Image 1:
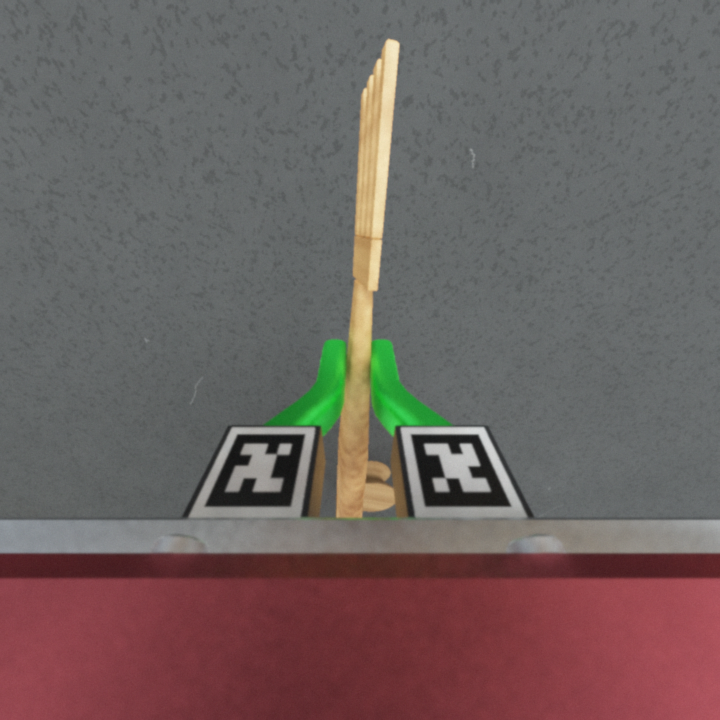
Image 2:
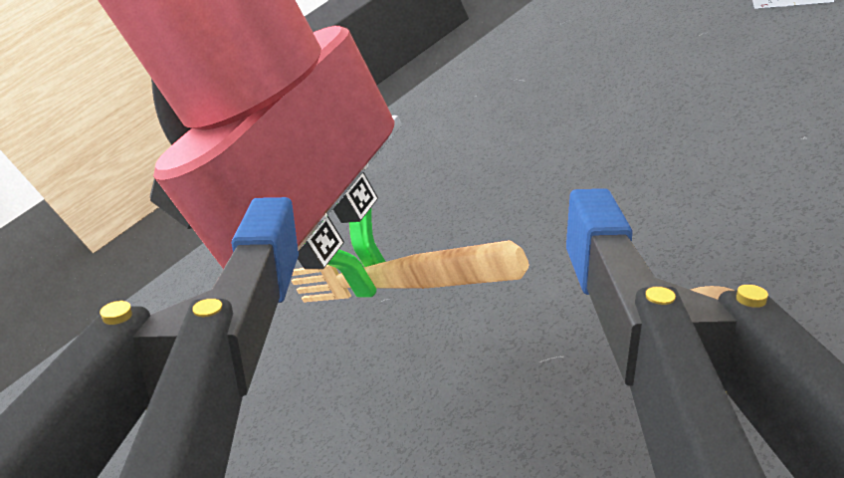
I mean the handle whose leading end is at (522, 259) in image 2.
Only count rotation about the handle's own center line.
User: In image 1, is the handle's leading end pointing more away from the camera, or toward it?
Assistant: away

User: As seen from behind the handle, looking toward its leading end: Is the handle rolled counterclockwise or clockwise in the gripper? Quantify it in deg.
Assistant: counterclockwise, 11°
